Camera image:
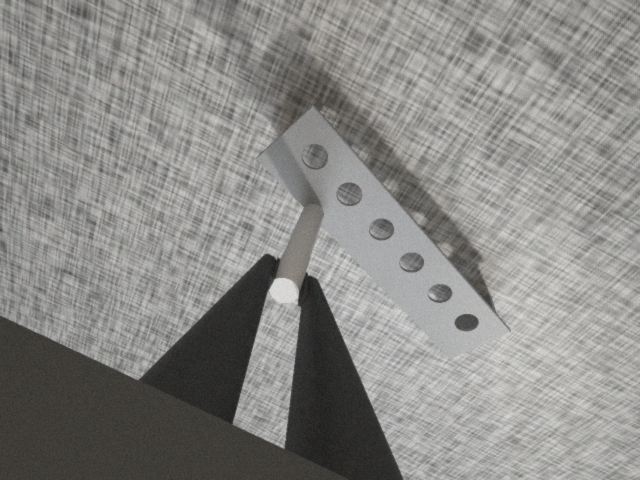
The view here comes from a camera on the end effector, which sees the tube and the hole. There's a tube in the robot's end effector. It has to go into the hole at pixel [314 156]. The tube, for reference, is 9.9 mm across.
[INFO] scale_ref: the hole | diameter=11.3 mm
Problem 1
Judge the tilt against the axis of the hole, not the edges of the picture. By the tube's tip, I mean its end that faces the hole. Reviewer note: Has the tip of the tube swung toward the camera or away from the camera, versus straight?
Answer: The tip has swung 2.4° away from the camera.
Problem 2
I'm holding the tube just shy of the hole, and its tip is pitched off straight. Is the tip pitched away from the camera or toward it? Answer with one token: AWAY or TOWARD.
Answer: AWAY
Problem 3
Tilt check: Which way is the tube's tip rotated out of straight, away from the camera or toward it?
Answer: The tip is rotated 2.4° away from the camera.
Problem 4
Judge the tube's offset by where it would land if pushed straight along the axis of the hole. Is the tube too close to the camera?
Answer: No.
